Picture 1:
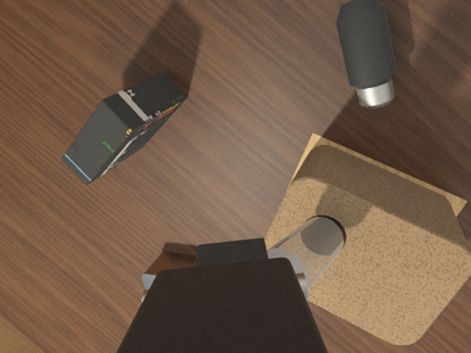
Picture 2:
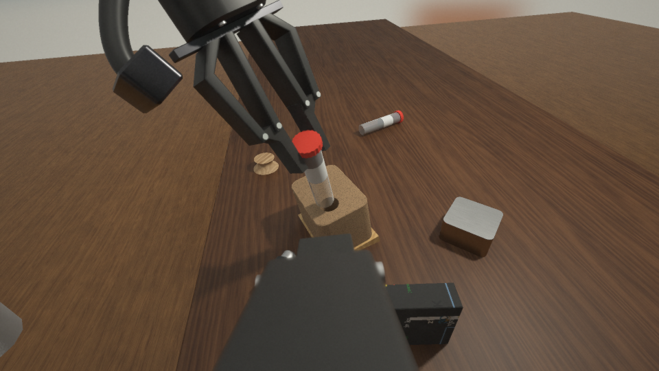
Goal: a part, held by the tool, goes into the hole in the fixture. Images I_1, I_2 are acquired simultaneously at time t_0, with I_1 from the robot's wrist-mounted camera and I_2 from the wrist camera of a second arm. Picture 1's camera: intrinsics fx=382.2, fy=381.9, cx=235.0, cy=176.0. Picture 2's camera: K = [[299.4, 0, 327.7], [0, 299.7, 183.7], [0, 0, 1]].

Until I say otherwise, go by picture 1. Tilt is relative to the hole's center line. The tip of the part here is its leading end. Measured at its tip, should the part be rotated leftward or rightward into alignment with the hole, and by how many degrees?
Leftward, 12.2°

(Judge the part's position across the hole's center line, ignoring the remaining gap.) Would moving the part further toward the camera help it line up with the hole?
No

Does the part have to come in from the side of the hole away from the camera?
No

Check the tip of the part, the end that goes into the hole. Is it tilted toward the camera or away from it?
Away from it
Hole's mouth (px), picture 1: (323, 235)
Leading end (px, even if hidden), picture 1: (321, 237)
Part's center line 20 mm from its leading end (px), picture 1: (307, 251)
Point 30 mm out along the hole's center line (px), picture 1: (313, 269)
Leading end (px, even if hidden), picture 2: (324, 200)
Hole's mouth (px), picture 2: (329, 204)
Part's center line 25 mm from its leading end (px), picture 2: (320, 187)
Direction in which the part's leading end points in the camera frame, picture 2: [0.15, 0.55, 0.82]
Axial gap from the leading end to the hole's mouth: 0.010 m
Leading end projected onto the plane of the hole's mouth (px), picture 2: (326, 206)
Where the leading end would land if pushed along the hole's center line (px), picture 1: (324, 228)
